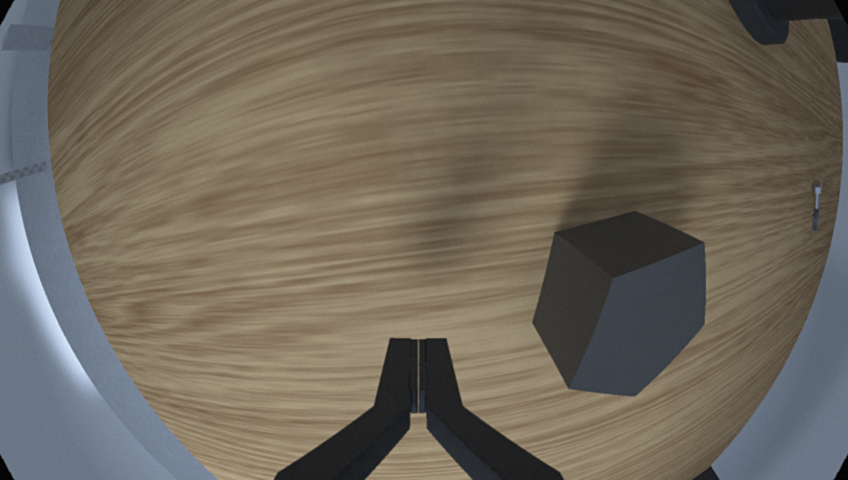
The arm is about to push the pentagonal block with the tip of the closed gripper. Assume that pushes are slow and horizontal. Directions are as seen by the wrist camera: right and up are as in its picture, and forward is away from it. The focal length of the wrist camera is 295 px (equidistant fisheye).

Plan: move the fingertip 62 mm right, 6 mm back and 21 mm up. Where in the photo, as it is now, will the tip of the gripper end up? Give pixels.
[591, 289]

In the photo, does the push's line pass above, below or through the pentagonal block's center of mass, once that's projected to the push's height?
Above it

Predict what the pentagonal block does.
It slides, and turns clockwise by about 10° (seen from above).
